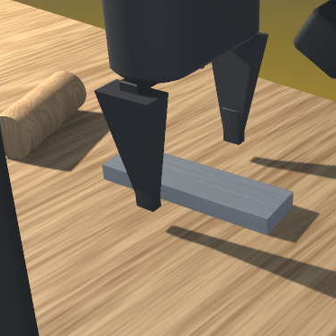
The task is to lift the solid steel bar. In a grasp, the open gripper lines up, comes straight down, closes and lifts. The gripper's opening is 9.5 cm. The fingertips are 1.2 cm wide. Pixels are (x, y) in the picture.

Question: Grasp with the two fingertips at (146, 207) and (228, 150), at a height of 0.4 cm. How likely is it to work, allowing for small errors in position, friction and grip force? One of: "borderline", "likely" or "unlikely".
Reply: likely
